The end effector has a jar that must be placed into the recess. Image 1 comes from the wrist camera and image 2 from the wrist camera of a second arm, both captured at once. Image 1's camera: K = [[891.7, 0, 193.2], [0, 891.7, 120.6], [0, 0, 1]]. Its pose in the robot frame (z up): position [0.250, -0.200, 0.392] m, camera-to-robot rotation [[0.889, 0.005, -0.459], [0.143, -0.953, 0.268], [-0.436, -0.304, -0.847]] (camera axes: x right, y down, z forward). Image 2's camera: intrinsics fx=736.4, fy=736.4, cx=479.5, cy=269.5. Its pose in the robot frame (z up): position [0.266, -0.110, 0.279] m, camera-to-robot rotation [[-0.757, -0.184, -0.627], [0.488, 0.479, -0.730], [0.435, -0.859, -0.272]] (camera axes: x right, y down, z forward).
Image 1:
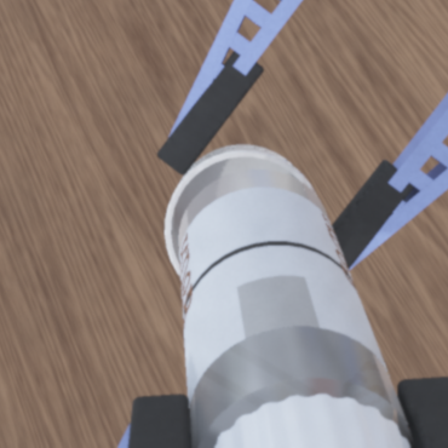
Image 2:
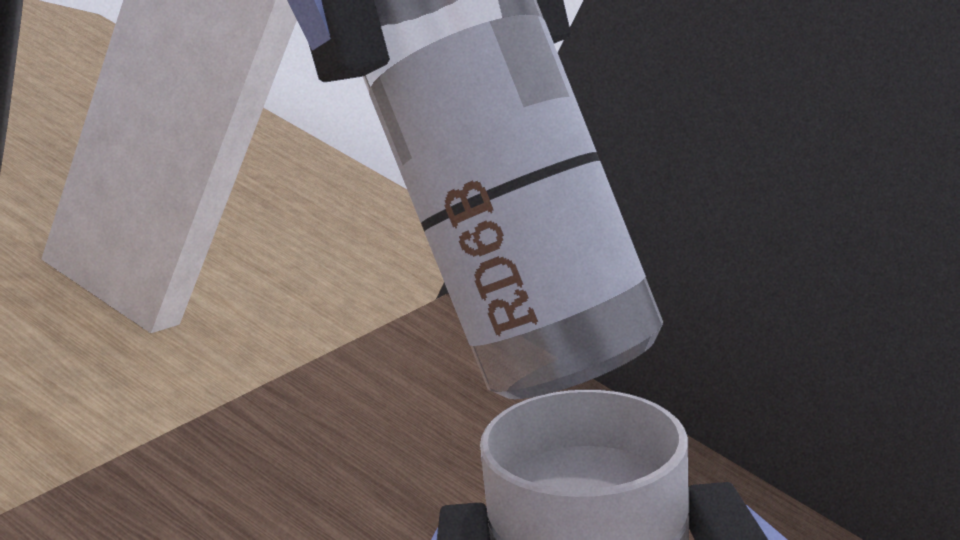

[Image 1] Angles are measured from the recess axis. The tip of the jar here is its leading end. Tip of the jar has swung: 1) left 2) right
1
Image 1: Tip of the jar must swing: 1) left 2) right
2
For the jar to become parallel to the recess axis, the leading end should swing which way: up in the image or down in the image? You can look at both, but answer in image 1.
Down
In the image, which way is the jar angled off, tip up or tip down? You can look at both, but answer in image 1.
Tip up
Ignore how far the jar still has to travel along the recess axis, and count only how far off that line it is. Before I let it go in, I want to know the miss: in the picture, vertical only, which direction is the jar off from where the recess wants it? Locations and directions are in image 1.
Up
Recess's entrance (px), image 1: [244, 230]
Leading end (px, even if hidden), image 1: [253, 231]
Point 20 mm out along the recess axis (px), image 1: [247, 247]
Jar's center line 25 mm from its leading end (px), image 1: [270, 312]
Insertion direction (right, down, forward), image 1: [0.04, -0.02, 1.00]
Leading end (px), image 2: [578, 365]
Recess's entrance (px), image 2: [581, 434]
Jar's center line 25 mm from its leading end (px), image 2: [515, 206]
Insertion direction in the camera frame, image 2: [0.10, 0.95, 0.28]
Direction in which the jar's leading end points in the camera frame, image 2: [0.37, 0.93, 0.02]
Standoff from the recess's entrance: 0.0124 m
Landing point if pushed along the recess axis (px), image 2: [583, 441]
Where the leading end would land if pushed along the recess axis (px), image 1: [251, 222]
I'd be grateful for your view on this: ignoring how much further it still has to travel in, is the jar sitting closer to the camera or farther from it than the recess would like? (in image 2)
closer
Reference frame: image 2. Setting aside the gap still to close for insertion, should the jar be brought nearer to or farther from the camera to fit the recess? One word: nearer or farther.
farther
